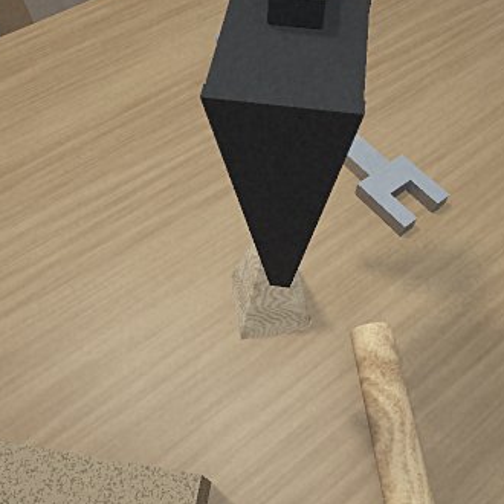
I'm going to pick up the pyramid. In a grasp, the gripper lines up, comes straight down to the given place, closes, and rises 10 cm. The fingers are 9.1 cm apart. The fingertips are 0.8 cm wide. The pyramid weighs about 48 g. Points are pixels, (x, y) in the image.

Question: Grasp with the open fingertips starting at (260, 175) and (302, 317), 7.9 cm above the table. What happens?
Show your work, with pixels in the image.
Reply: Way in: clear.
The fingers overlap it by 1.9 cm from their tips.
Width at the pads: 1.1 cm
Once gripped, the pads press on it about 15° from head-on.
Weight: about 48 g
Center of mass: (270, 284), 0.3 cm horizontally from the middle of where it's gripped
The pads can hold that.
Answer: It's held firmly, and lifts cleanly.
